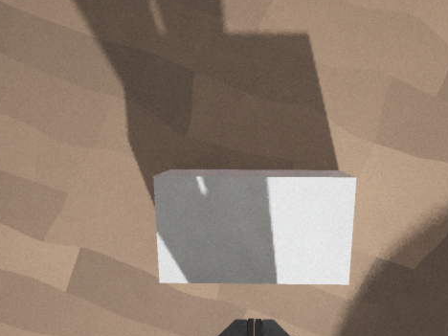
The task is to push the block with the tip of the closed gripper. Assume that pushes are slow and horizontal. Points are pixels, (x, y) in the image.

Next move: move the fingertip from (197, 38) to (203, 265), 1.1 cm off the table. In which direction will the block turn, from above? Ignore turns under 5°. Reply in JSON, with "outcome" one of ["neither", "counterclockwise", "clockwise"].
{"outcome": "counterclockwise"}
